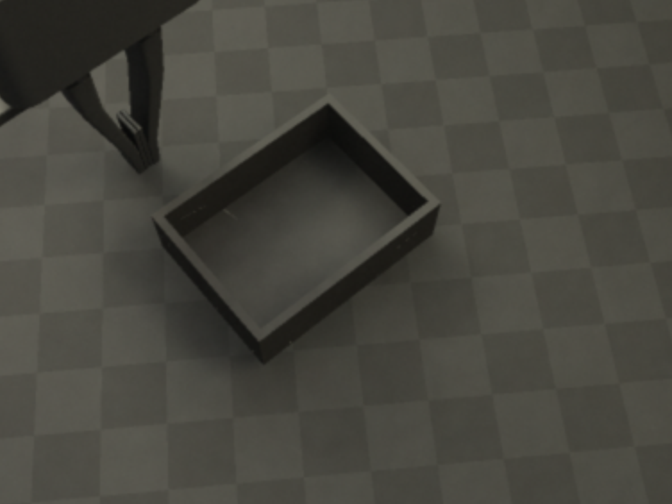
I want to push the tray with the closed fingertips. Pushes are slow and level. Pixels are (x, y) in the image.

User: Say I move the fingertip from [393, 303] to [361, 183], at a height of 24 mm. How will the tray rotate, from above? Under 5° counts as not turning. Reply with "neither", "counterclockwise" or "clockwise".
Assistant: counterclockwise
